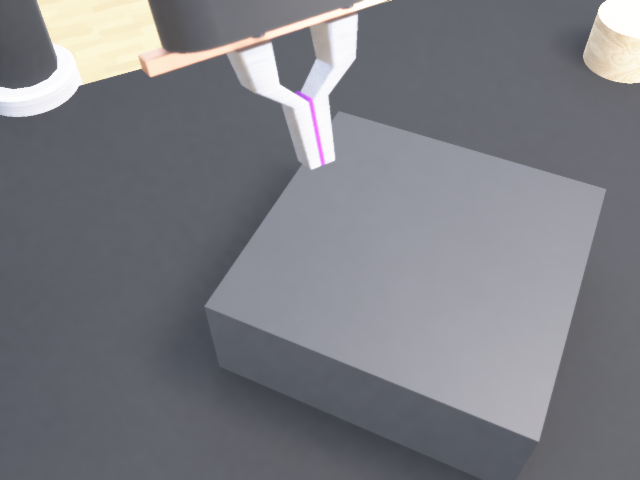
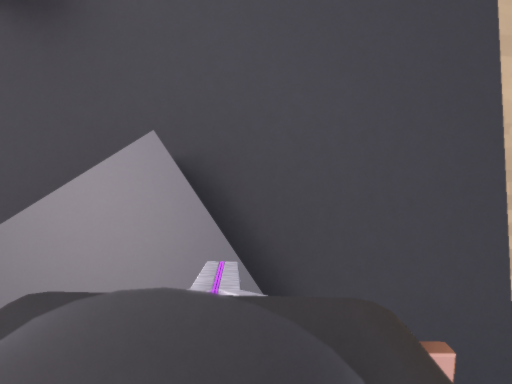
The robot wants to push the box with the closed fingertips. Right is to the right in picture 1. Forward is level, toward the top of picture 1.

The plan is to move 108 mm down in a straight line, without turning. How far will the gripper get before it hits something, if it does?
All the way
